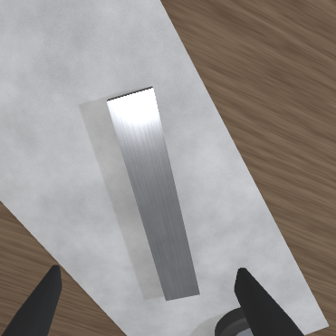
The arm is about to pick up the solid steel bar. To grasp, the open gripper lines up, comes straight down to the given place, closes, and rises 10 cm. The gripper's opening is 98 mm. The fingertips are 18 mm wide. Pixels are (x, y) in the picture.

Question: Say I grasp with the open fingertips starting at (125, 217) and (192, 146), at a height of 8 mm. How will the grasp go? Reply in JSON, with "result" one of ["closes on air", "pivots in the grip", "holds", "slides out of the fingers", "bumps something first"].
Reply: {"result": "slides out of the fingers"}
